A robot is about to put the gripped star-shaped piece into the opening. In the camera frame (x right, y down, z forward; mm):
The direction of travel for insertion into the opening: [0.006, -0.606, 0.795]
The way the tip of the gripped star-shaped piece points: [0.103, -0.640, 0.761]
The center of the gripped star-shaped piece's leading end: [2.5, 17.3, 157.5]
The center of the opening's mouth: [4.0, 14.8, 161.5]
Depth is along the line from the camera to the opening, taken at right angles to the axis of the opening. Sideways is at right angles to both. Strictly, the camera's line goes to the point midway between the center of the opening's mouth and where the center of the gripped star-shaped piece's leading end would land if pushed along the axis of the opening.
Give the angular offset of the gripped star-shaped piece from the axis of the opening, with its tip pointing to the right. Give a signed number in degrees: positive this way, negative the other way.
6

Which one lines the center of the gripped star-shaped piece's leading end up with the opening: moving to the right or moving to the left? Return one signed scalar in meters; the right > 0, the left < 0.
0.0014

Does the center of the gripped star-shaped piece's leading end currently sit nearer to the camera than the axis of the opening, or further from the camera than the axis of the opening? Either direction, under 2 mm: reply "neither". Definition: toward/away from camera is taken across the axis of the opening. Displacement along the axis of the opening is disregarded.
neither

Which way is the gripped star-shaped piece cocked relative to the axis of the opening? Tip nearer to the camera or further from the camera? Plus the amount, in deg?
3 degrees nearer
